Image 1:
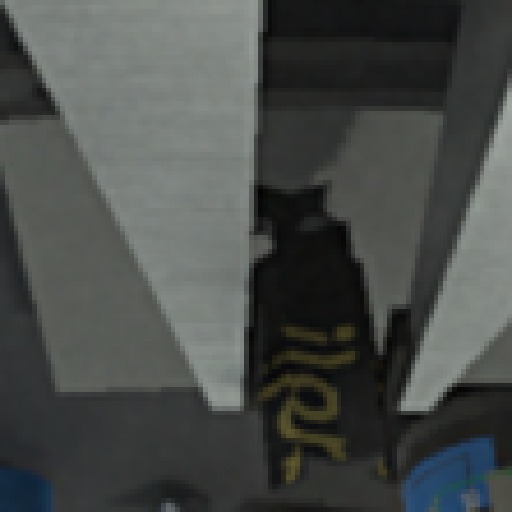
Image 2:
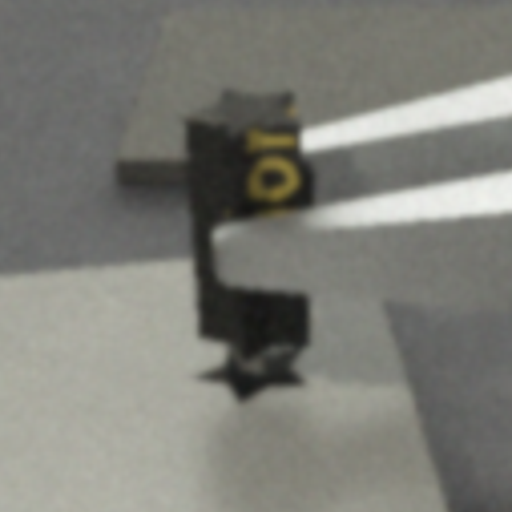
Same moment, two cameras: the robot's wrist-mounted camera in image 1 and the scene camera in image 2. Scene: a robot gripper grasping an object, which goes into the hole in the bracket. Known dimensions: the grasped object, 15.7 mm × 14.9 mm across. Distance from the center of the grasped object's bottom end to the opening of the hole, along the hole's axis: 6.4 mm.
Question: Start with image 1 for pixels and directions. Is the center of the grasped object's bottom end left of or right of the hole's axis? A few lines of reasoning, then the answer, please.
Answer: Tip at (305, 250), hole at (288, 216)
Gap along the axis ≈ 6.4 mm
Pushed straight in, it lands at (302, 212)
Its miss has a component of 13.9 px right
Scale that way ≈ 7.54 px/mm
Offset = 13.9 / 7.54 = 1.8 mm
Answer: right

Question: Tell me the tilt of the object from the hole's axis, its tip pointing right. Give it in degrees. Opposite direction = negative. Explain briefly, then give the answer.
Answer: Tip at (305, 250)
30 mm back along its center line: (333, 449)
If it were straight, that would be at (321, 450)
The difference has a component of 12.1 px right
At about 8.53 px/mm, that's 12.1 / 8.53 = 1.4 mm
Its back end leans asin(1.4 / 30) = 3° that way, so its tip points left
Answer: -3

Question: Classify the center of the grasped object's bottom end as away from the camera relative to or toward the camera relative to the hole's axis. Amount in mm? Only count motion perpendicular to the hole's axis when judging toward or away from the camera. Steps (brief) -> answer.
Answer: Image 1: tip at (305, 250), hole at (288, 216)
Image 2: tip at (259, 335), hole at (254, 371)
Let g be the gap along the axis, d the offset away from image 1's camera, and s the offset to the right in image 1
s ≈ 1.8 mm
In image 1 it looks 4.5 mm out along the axis: 0.76 g + 0.65 d = 4.5
In image 2 it looks 0.9 mm across the axis (right is positive): -0.99 d + 0.16 s = 0.9
Solving: g = 6.4 mm, d = -0.6 mm
Answer: toward, 0.6 mm

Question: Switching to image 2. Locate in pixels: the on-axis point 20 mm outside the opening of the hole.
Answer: (247, 241)

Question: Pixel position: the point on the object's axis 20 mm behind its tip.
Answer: (252, 206)

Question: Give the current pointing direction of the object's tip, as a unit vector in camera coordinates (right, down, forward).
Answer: [0.02, 0.90, 0.44]

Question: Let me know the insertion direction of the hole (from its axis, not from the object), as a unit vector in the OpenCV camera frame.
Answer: [0.03, 0.92, 0.40]

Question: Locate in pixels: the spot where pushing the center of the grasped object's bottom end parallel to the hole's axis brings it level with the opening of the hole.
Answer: (261, 377)
